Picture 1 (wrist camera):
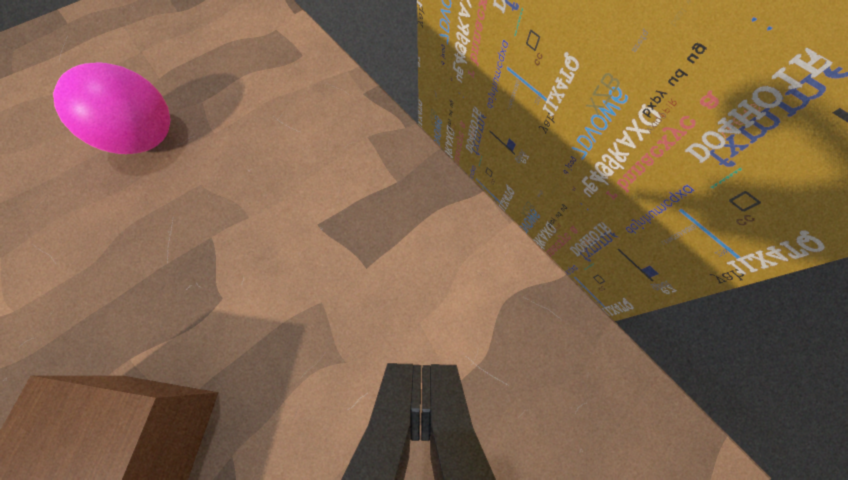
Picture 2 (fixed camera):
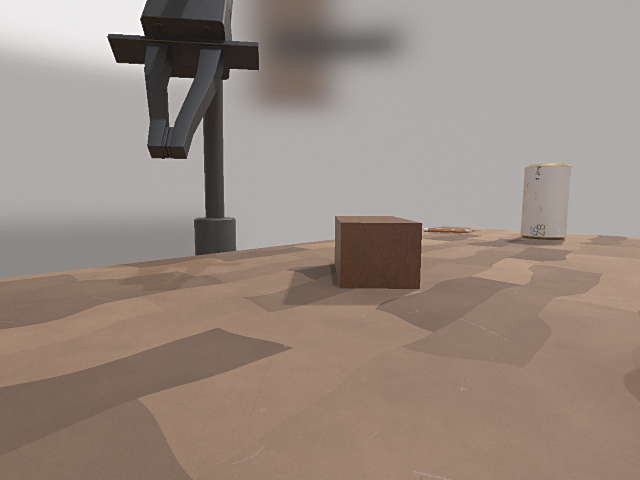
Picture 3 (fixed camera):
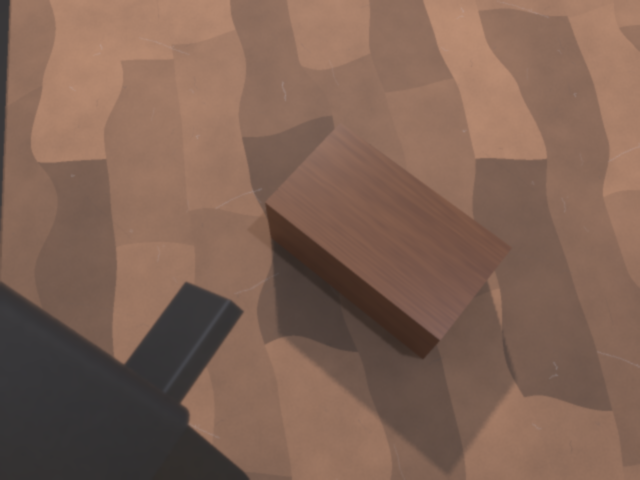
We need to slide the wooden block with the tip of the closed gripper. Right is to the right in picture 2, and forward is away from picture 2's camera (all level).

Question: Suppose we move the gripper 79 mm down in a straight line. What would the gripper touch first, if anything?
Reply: Nothing
